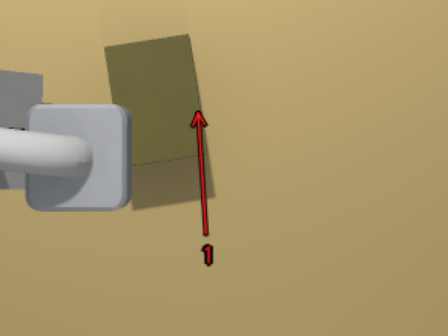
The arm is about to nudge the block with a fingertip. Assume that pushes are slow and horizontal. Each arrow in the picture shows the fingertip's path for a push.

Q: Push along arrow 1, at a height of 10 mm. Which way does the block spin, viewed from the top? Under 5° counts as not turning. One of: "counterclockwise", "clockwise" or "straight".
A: counterclockwise
